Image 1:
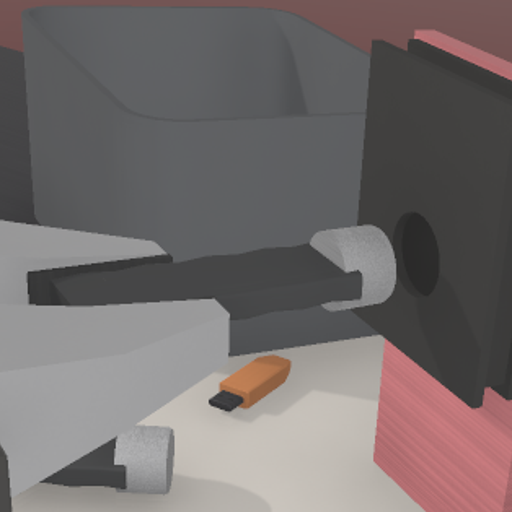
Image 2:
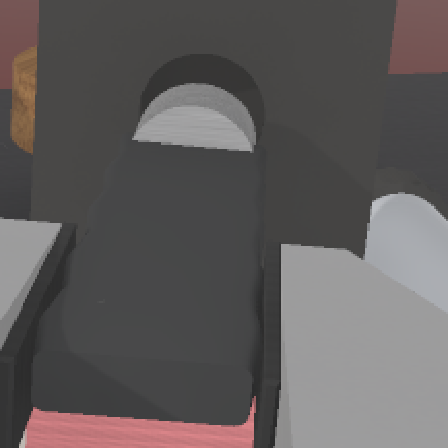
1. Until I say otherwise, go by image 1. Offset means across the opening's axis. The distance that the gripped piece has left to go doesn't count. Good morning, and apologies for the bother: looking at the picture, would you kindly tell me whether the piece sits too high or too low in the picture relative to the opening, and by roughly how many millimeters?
Too low, by 0.6 mm
